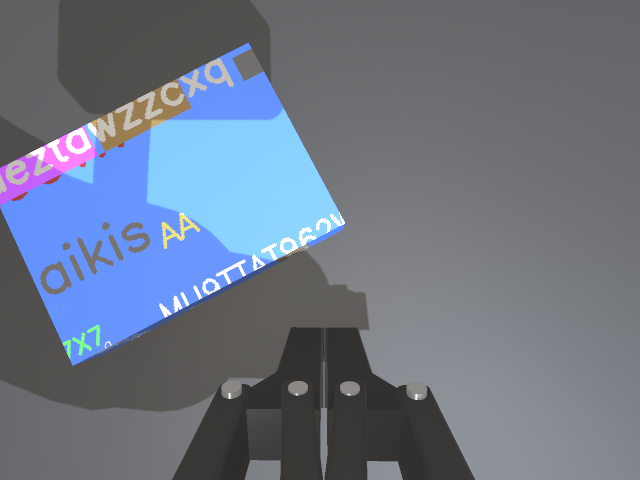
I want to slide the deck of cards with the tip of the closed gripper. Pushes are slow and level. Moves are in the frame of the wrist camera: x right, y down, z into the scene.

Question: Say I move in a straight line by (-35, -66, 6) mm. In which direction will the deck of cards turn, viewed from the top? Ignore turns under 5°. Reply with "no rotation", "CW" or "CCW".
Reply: CCW

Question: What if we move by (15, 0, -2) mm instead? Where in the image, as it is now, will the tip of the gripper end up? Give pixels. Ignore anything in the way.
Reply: (375, 349)
